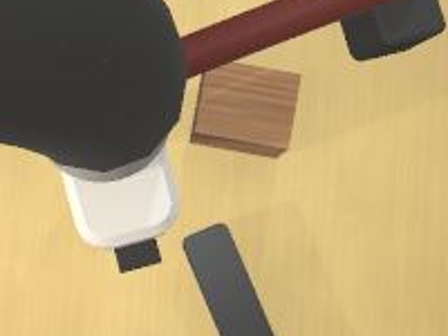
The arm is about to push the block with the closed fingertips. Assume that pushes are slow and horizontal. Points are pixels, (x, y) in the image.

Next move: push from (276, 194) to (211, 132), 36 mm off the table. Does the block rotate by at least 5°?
Yes
